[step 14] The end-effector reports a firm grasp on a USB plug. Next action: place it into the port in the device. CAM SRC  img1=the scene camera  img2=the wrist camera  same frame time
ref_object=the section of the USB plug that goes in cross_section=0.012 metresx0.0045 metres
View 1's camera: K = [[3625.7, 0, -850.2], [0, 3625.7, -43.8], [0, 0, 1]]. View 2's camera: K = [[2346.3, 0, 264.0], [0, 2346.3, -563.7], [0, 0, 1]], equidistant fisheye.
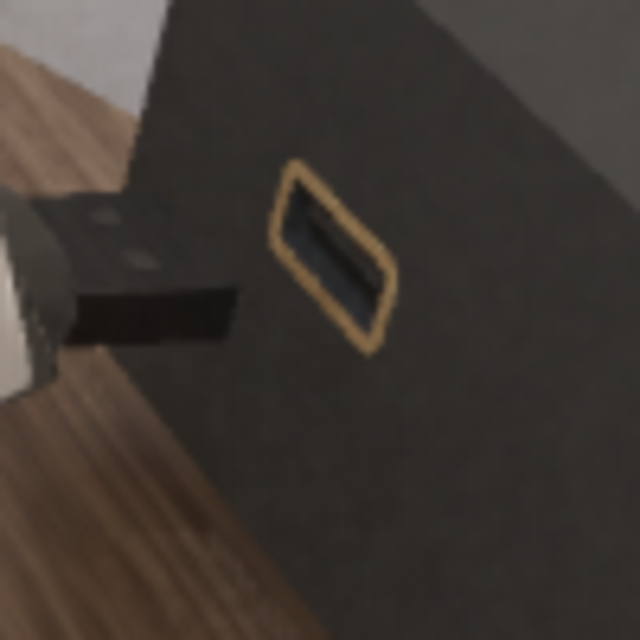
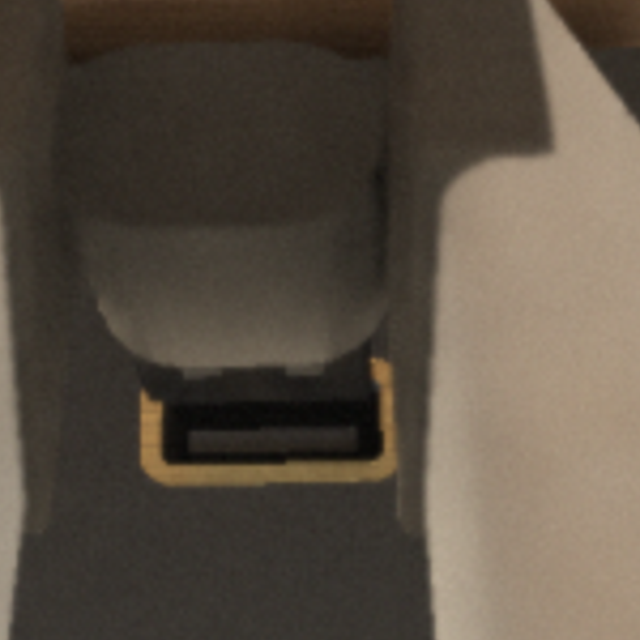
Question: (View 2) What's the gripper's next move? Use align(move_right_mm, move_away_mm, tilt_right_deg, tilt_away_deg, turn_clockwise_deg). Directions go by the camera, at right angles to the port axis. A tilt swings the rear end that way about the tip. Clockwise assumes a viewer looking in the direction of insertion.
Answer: align(0.0, -0.1, 0, 0, 0)
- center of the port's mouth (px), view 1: (331, 255)
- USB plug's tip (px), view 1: (193, 264)
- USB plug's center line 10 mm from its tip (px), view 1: (55, 270)
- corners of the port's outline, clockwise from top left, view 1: (295, 172), (389, 274), (370, 340), (277, 237)
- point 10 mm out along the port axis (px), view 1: (196, 262)
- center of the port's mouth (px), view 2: (271, 422)
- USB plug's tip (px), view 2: (260, 363)
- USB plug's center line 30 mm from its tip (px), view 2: (215, 141)
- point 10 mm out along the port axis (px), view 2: (260, 367)
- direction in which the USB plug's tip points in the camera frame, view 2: [0.06, 0.66, 0.75]
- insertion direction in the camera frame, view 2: [0.06, 0.66, 0.75]
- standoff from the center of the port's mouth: 10 mm
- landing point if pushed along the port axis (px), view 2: (271, 419)
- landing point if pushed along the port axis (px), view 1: (331, 257)

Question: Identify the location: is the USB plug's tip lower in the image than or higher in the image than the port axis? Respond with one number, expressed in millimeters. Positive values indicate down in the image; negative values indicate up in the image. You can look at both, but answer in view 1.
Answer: 0
